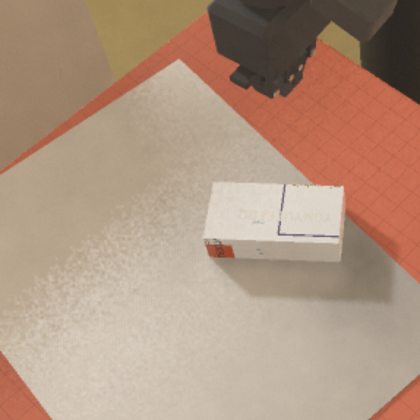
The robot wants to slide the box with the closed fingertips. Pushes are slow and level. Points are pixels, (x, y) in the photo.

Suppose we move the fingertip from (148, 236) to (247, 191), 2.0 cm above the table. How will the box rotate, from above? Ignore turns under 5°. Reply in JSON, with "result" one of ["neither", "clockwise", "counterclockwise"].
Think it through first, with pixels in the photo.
In the photo, it goes mostly right.
The center of mass is at (276, 221). Projected to the push's height, it's at (275, 215).
The push's line passes above the center of mass.
Pushing right, above the center of mass, turns it clockwise.
Answer: {"result": "clockwise"}
